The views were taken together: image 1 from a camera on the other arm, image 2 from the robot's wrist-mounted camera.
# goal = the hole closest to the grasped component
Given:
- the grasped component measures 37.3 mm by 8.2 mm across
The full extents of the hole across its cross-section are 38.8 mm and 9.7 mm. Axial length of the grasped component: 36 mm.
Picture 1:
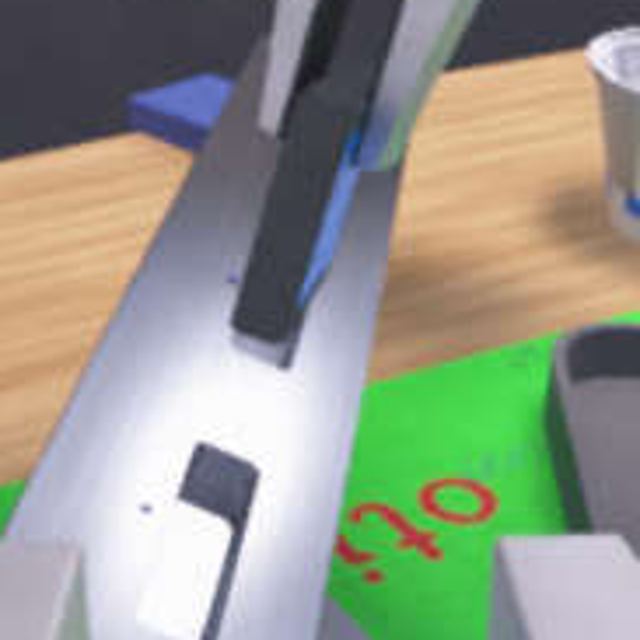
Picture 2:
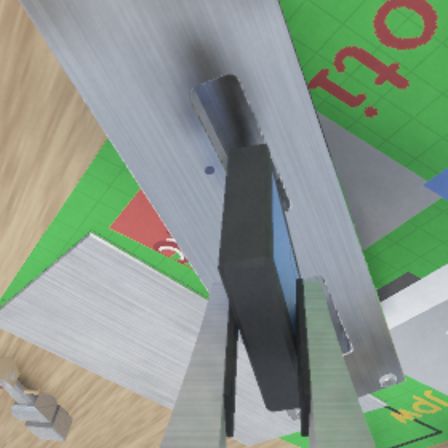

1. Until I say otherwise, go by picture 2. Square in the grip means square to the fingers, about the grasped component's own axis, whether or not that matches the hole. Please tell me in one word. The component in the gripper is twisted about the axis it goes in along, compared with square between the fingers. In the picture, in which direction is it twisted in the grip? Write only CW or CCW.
CCW
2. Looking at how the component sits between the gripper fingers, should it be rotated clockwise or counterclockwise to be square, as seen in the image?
Clockwise
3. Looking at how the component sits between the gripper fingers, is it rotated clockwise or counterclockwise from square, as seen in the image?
Counterclockwise
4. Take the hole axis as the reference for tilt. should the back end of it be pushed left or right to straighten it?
right
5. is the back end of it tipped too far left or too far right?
left
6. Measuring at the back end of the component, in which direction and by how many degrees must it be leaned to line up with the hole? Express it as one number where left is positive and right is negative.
-9.5°
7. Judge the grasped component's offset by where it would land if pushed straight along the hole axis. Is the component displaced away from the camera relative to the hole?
Yes
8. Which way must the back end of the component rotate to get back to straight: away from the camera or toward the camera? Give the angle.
Away from the camera, 8.5°
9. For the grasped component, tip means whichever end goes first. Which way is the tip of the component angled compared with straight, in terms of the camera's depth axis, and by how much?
Away from the camera, 8.5°
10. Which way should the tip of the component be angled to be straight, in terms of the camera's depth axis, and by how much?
Toward the camera, 8.5°
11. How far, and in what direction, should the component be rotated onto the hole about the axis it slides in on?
6.7 degrees counterclockwise
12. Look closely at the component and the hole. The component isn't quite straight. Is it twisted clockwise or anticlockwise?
clockwise
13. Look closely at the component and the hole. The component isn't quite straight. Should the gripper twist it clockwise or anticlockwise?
anticlockwise
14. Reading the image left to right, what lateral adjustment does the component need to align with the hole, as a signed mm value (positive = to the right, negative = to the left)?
-0.9 mm
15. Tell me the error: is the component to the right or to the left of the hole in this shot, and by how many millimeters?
To the right, 0.9 millimeters
